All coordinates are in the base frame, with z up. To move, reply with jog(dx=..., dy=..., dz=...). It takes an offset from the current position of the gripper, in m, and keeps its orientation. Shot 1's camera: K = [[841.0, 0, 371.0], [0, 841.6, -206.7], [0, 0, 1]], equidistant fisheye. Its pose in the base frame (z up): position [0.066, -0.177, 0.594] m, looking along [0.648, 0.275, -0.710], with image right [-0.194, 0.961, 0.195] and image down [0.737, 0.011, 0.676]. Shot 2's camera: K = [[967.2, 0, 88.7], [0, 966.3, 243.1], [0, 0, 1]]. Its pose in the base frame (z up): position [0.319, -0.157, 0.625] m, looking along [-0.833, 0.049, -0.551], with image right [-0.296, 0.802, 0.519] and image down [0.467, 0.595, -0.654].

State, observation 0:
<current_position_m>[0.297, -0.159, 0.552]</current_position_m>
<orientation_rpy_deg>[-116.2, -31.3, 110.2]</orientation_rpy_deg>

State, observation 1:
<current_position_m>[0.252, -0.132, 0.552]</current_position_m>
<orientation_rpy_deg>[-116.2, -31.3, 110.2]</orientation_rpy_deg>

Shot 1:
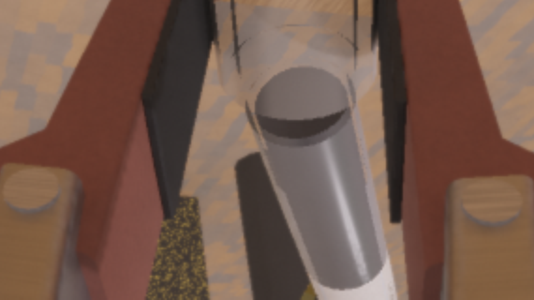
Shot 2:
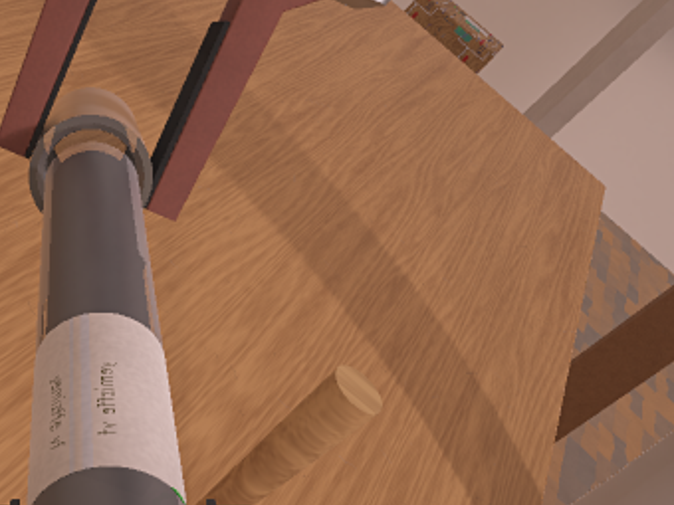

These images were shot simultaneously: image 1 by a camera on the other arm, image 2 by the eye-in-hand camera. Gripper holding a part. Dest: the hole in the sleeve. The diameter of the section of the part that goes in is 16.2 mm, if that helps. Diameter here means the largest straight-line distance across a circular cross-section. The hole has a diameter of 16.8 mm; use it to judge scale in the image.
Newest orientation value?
[-116.2, -31.3, 110.2]
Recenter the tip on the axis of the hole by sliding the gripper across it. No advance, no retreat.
jog(dx=0.000, dy=0.000, dz=0.000)
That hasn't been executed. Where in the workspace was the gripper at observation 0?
[0.297, -0.159, 0.552]
